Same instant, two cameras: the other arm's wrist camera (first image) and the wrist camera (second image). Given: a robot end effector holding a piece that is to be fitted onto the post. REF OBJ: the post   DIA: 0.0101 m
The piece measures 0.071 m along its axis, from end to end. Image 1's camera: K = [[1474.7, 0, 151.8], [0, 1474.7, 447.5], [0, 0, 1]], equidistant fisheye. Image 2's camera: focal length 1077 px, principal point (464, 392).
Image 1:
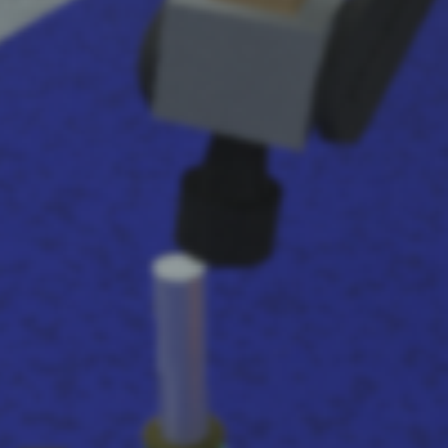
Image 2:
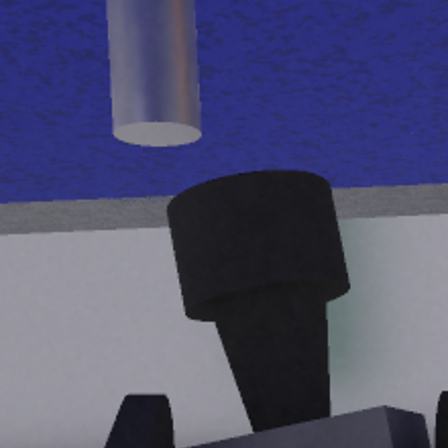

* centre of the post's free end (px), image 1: (179, 267)
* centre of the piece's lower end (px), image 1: (223, 244)
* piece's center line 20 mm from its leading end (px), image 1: (237, 151)
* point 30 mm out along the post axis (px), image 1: (174, 128)
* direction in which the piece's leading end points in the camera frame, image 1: [-0.10, 0.79, 0.61]
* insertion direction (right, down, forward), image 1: [0.04, 0.80, 0.60]
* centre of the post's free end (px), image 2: (158, 134)
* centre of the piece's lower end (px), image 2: (249, 197)
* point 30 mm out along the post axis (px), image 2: (171, 386)
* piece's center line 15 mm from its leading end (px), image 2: (272, 318)
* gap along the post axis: 7.9 mm
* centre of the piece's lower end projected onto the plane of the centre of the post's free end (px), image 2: (245, 132)
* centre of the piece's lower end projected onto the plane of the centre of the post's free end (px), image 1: (223, 279)
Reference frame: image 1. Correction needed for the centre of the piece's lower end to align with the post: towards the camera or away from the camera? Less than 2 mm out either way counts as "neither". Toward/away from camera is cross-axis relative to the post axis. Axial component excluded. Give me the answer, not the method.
away
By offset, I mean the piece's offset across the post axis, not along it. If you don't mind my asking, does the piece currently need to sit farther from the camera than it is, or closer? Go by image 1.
farther
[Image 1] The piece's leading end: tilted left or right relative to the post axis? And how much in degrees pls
8.1° left
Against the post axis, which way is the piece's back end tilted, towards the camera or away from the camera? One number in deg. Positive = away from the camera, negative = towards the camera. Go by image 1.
-0.8
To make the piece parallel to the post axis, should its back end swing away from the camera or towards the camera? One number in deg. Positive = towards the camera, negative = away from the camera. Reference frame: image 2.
-4.1
